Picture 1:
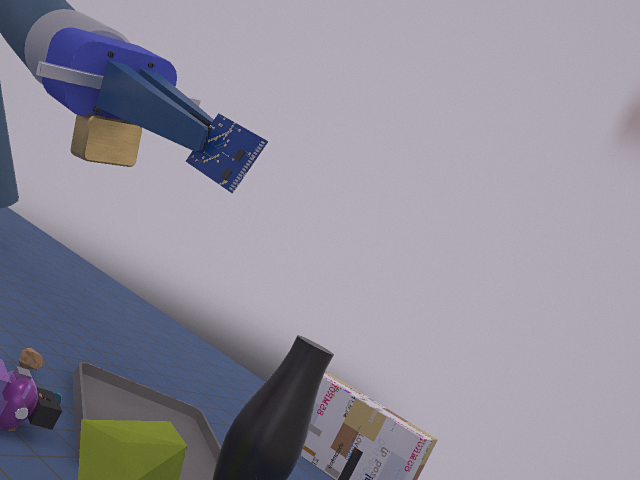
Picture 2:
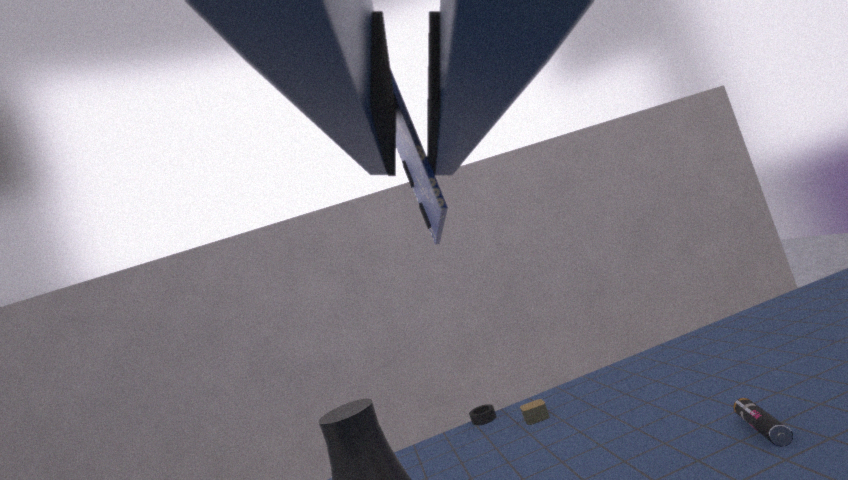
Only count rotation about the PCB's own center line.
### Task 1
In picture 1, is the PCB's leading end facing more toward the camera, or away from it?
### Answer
Toward
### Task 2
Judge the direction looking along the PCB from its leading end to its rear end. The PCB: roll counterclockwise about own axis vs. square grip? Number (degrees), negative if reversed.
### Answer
-22
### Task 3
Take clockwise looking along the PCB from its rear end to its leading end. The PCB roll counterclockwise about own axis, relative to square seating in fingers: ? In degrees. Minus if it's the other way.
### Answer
22
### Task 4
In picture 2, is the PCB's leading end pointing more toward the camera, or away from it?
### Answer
Away
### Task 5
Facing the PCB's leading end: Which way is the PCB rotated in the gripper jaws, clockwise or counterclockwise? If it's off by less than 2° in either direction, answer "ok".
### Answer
Clockwise
